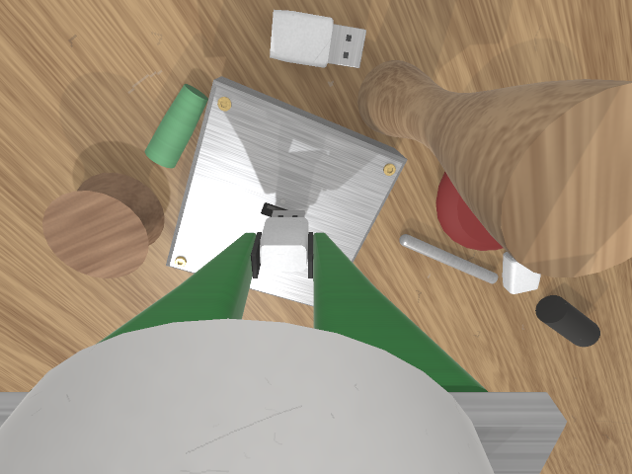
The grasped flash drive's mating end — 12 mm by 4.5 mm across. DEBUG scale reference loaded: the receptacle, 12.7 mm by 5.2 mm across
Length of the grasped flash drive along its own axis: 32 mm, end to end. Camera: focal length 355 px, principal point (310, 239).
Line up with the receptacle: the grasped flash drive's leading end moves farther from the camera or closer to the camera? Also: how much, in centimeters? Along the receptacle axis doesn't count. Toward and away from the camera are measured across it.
0.0 cm

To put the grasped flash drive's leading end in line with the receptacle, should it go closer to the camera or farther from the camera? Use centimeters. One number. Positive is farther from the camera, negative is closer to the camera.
0.0

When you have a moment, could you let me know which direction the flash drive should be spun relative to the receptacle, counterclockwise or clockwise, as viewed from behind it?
Clockwise

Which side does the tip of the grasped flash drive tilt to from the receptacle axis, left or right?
Right

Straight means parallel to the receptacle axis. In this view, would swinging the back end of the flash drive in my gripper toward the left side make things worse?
Yes

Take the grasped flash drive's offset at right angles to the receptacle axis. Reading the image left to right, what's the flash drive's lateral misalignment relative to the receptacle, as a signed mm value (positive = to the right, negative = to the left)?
+4 mm

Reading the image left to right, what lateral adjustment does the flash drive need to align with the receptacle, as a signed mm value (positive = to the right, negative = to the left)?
-4 mm

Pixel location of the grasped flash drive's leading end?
(288, 215)

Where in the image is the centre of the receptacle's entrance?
(278, 213)

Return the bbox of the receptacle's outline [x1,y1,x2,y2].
[260, 202, 295, 223]

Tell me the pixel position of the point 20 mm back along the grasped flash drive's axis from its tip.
(285, 240)

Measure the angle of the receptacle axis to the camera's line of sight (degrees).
24

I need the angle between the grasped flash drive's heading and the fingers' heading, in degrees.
0

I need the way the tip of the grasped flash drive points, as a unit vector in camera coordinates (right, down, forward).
[0.00, -0.47, 0.88]

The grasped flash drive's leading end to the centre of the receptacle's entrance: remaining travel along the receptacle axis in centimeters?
0.2 cm

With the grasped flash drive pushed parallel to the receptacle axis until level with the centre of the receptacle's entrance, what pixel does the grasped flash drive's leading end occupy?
(288, 213)
